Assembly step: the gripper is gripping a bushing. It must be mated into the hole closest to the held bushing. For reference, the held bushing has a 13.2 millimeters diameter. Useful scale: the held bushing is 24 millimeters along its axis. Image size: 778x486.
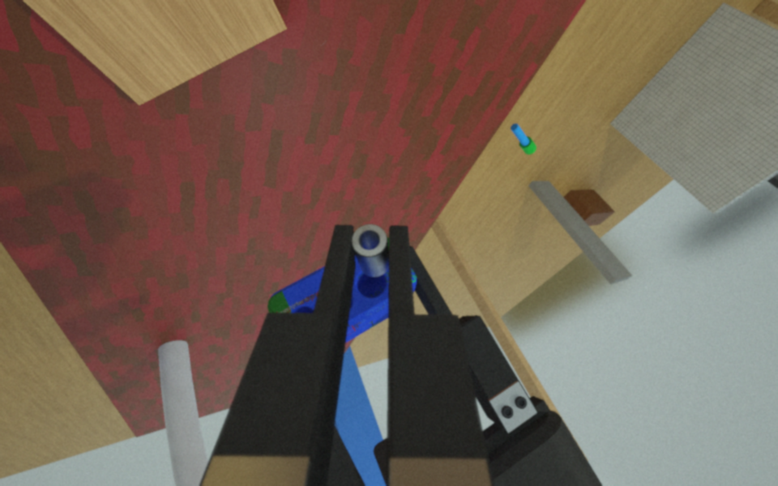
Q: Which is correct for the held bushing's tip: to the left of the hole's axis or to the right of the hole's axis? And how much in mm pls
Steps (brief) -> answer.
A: Tip at (374,262), hole at (371,282)
Gap along the axis ≈ 21.9 mm
Pushed straight in, it lands at (376,276)
Its miss has a component of 6.0 px to the right
Scale that way ≈ 2.07 px/mm
Offset = 6.0 / 2.07 = 2.9 mm
=> 2.9 mm right
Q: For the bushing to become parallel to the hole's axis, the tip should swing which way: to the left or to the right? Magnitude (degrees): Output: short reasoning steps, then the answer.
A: Tip at (374,262)
20 mm back along its center line: (370,244)
If it were straight, that would be at (372,244)
The difference has a component of 1.8 px to the left
At about 2.68 px/mm, that's 1.8 / 2.68 = 0.7 mm
Its back end leans asin(0.7 / 20) = 2° that way, so its tip points to the right
=> 2 degrees left
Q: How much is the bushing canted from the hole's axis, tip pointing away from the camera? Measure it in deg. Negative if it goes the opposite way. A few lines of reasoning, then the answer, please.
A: Tip at (374,262)
20 mm back along its center line: (370,244)
If it were straight, that would be at (372,244)
The difference has a component of 0.3 px further from the camera
At about 2.48 px/mm, that's 0.3 / 2.48 = 0.1 mm
Its back end leans asin(0.1 / 20) = 0° that way
=> 0
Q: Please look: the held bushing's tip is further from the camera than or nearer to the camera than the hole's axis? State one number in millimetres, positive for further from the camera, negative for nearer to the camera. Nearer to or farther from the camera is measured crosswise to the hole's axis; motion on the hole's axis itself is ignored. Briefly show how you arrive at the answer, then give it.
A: Tip at (374,262), hole at (371,282)
Gap along the axis ≈ 21.9 mm
Pushed straight in, it lands at (376,276)
Its miss has a component of 4.8 px further from the camera
Scale that way ≈ 1.99 px/mm
Offset = 4.8 / 1.99 = 2.4 mm
=> +2.4
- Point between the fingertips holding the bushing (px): (372,245)
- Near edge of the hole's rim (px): (373,296)
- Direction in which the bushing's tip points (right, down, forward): [0.04, 0.38, 0.92]
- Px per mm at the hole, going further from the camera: 2.0
